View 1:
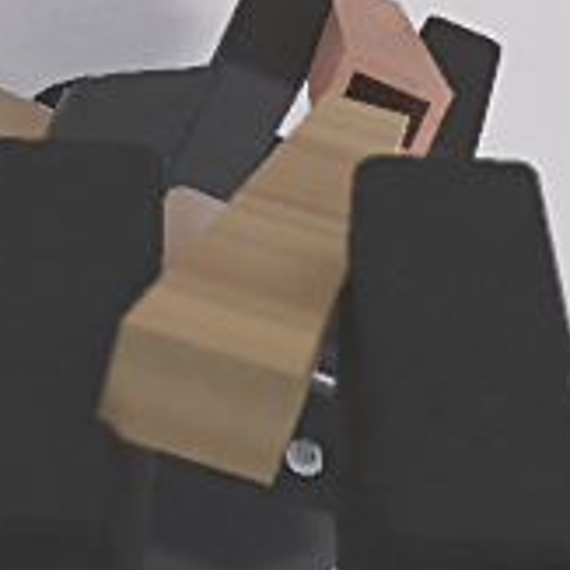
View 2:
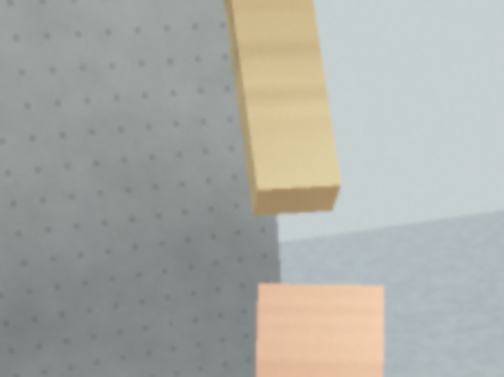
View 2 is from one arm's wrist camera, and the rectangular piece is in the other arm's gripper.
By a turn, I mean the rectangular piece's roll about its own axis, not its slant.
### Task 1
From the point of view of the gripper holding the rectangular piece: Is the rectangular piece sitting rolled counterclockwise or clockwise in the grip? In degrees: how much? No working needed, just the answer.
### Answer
Clockwise, 12°

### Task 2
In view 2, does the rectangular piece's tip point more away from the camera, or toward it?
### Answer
Toward

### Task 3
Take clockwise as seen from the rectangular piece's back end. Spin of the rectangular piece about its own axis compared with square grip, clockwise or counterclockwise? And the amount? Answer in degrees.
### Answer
Clockwise, 12°

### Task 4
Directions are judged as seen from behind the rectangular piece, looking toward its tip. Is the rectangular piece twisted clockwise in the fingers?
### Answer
Yes
